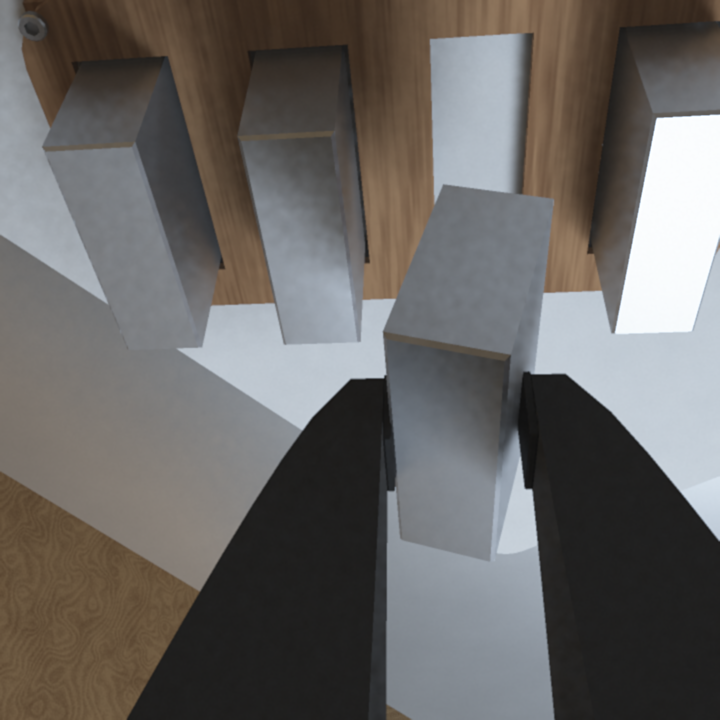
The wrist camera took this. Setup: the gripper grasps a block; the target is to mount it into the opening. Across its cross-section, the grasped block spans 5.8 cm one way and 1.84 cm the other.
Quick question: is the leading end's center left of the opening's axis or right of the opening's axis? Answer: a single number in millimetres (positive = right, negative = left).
-0.4
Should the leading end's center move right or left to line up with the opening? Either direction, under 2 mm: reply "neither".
neither
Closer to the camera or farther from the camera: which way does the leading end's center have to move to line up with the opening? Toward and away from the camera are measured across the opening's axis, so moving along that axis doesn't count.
farther
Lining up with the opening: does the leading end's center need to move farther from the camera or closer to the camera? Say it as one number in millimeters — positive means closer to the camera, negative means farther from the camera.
-2.0
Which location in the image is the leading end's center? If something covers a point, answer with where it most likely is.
(492, 312)
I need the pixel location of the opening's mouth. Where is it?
(479, 159)
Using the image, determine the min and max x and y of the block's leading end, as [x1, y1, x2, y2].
[448, 185, 550, 413]
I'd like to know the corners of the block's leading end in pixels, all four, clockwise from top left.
(448, 185), (550, 199), (526, 413), (448, 397)
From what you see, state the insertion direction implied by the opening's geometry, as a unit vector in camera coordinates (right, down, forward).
[0.03, -0.75, 0.66]
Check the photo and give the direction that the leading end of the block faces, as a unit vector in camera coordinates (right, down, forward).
[0.31, -0.73, 0.61]
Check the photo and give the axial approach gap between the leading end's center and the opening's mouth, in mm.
51.3
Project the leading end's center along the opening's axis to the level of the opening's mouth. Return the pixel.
(476, 153)
